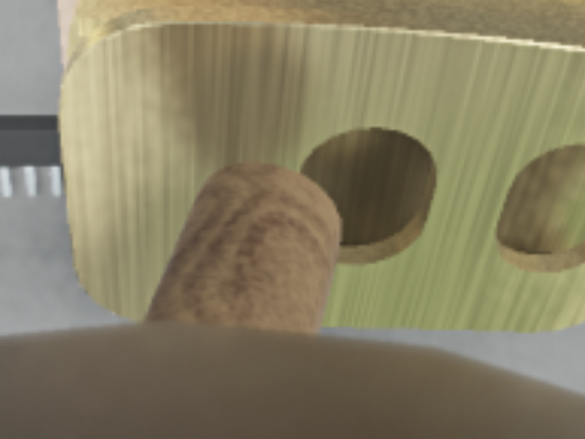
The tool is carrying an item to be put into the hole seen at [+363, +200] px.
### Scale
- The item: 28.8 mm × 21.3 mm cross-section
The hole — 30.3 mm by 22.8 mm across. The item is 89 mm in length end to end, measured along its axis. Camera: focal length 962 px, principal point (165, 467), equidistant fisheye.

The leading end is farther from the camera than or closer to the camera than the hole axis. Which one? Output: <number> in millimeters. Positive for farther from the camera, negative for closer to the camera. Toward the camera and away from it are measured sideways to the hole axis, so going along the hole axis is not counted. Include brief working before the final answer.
Leading end at (265, 240), hole at (363, 200)
Gap along the axis ≈ 15.7 mm
Pushed straight in, it lands at (258, 171)
Its miss has a component of 43.5 px closer to the camera
Scale that way ≈ 4.67 px/mm
Offset = 43.5 / 4.67 = 9.3 mm
Answer: -9.3

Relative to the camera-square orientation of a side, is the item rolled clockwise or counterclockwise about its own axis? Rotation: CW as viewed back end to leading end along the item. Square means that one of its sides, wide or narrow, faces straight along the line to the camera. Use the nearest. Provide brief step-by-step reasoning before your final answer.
Across its leading end, its midline runs from (194, 225) to (337, 256)
Square to the camera, that would run from (195, 217) to (334, 264)
So it's rolled about 9° counterclockwise
Answer: Counterclockwise

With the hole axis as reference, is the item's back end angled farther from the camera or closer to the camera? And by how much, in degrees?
Closer, 5°

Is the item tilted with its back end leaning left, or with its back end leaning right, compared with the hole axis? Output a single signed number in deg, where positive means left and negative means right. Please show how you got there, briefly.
Leading end at (265, 240)
10 mm back along its center line: (249, 287)
If it were straight, that would be at (270, 290)
The difference has a component of 19.9 px left
At about 7.21 px/mm, that's 19.9 / 7.21 = 2.8 mm
Its back end leans asin(2.8 / 10) = 16° that way, so its leading end points right
Answer: +16

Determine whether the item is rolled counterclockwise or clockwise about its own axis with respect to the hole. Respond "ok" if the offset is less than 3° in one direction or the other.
ok

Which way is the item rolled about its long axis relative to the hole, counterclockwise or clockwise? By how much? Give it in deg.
0°
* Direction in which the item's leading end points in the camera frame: [0.29, -0.80, 0.52]
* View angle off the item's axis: 44°
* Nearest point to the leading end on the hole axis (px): (377, 269)
